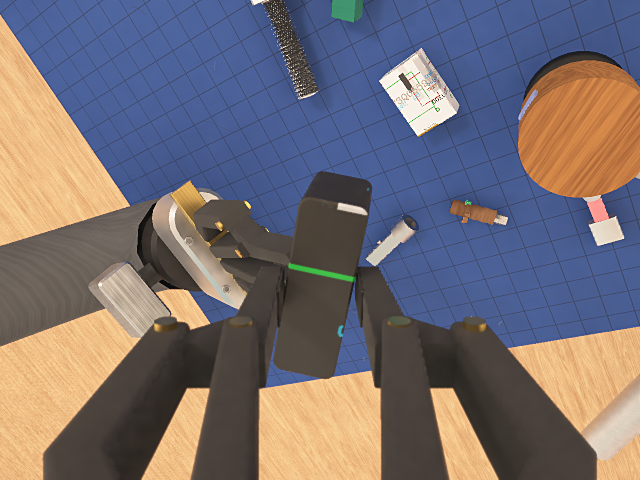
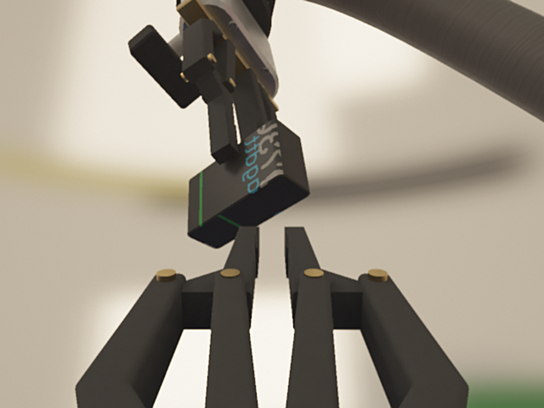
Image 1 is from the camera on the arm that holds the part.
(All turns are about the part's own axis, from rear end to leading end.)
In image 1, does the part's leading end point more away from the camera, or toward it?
away
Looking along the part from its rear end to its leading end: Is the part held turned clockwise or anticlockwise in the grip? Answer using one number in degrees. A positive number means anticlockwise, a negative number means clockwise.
-10
